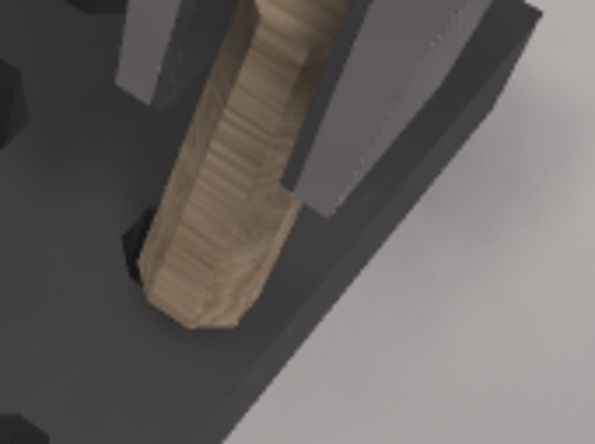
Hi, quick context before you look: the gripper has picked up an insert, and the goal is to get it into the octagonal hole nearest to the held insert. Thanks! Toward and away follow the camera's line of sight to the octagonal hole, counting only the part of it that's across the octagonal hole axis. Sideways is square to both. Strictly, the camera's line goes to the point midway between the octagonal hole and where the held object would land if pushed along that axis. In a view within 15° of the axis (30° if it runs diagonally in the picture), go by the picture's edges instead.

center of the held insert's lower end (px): (197, 279)
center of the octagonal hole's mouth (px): (183, 255)
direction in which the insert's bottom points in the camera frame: [-0.10, 0.63, 0.77]
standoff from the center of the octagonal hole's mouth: 0.32 cm
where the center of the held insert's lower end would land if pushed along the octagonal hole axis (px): (192, 294)
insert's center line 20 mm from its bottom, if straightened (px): (236, 176)
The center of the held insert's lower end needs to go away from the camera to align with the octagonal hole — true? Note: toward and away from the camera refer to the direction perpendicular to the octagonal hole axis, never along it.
yes
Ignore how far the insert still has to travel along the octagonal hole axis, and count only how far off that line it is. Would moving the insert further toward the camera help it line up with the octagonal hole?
No
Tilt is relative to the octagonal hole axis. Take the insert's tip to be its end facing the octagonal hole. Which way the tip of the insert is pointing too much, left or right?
It points too much to the left.
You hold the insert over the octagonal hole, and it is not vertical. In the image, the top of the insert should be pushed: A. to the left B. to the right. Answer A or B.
A
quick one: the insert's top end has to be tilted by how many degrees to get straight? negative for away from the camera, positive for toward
+2°
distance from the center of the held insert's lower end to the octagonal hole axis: 0.55 cm
